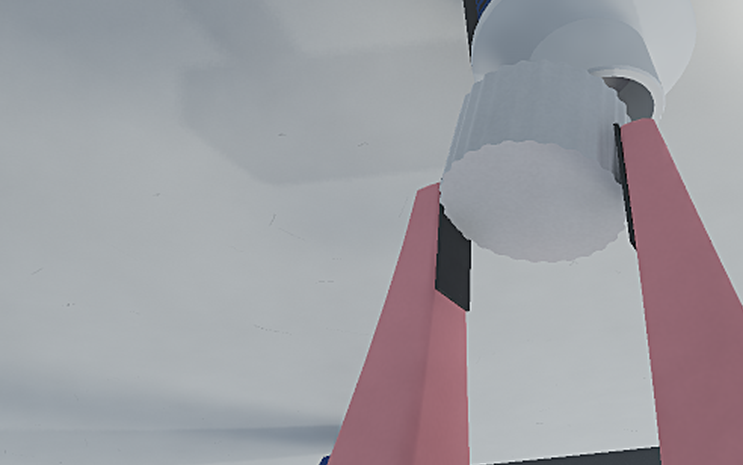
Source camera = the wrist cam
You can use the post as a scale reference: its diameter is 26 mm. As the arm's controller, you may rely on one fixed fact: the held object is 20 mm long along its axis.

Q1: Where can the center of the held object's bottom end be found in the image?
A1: (543,128)
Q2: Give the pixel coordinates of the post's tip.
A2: (601,117)
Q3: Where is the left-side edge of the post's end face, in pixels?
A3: (540,133)
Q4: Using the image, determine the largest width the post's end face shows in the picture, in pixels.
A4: 127
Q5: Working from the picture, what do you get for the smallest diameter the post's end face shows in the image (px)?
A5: 84
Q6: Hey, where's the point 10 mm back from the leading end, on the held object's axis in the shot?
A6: (538,166)
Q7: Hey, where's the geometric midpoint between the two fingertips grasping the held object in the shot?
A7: (536,167)
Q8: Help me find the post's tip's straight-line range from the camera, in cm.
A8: 12.9 cm
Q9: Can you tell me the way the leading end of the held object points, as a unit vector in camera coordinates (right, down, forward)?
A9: [0.15, -0.75, 0.65]
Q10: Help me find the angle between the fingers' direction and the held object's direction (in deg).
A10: 11
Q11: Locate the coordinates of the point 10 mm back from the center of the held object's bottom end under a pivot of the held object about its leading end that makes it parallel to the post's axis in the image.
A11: (552,168)
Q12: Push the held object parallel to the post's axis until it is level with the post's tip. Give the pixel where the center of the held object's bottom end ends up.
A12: (540,112)
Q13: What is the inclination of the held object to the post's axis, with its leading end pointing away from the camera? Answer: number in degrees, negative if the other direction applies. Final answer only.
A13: 6
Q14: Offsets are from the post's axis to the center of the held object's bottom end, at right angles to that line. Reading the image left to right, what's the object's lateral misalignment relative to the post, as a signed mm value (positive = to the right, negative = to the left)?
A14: -11.2 mm
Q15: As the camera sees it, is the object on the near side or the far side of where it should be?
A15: the near side
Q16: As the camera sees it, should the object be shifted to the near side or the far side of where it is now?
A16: the far side
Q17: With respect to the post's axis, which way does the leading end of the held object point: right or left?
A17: Right
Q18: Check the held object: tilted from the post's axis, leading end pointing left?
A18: No
